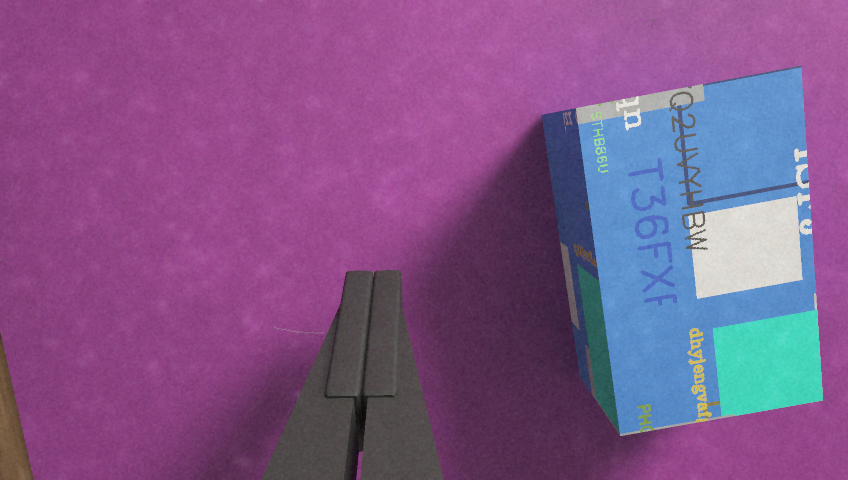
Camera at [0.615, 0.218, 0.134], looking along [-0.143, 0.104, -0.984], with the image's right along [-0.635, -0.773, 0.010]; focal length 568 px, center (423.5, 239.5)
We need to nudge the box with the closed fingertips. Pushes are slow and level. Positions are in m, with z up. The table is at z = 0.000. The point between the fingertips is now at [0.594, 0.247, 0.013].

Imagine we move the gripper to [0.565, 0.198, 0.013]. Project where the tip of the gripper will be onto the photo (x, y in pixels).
[633, 255]

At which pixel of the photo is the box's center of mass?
[671, 247]

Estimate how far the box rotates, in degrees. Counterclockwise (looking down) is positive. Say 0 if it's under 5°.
0
